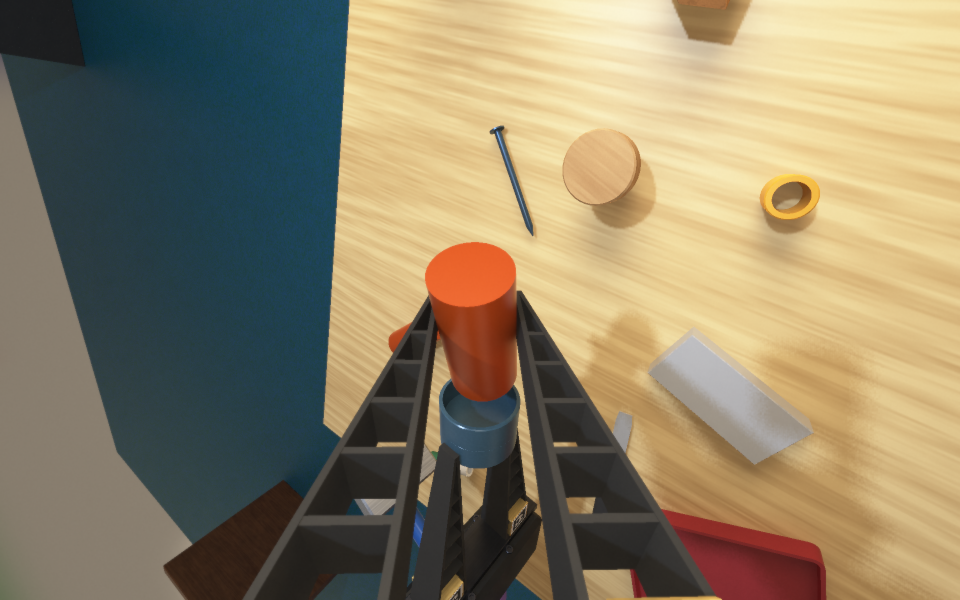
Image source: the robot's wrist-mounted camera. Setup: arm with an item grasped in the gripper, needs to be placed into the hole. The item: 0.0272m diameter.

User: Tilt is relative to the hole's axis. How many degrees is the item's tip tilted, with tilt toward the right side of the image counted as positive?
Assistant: 5°

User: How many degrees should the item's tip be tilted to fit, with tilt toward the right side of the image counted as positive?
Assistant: -5°
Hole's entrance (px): (479, 397)

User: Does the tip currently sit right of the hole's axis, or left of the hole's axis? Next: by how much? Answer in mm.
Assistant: 1 mm right
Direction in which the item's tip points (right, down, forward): [0.07, 0.66, 0.75]

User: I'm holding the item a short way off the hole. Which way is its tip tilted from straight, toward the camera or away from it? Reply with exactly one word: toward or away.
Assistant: away
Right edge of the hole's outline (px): (516, 398)
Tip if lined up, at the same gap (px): (480, 373)
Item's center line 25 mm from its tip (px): (478, 334)
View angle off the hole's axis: 44 deg
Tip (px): (483, 370)
